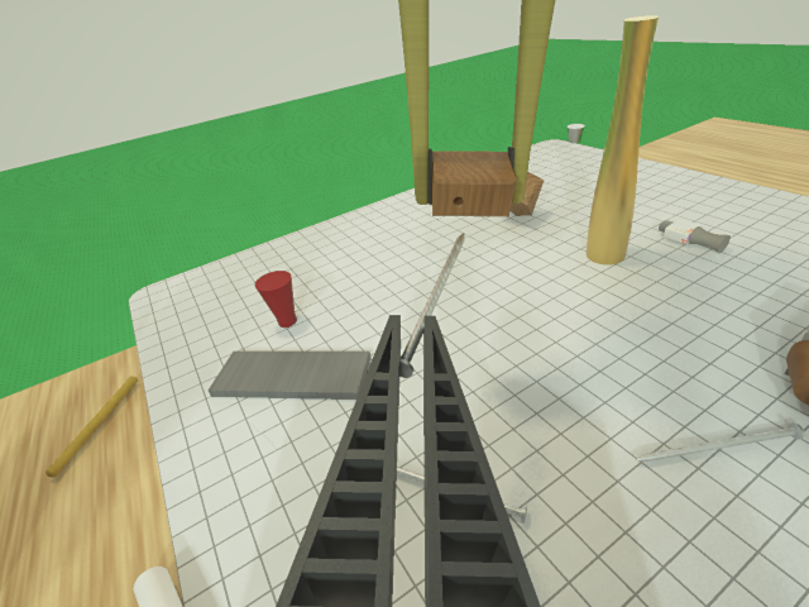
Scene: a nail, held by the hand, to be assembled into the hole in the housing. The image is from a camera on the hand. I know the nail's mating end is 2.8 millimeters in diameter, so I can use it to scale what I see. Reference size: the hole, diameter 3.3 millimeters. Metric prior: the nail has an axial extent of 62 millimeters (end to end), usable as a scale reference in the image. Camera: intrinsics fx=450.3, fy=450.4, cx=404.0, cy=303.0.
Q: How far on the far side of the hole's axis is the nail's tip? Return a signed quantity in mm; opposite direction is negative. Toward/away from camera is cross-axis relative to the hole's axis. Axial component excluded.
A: 5.5
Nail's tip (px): (463, 233)
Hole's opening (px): (458, 201)
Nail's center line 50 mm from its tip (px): (416, 335)
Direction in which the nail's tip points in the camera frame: [0.34, -0.65, 0.68]
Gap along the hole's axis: 11.2 mm
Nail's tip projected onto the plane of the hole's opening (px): (461, 215)
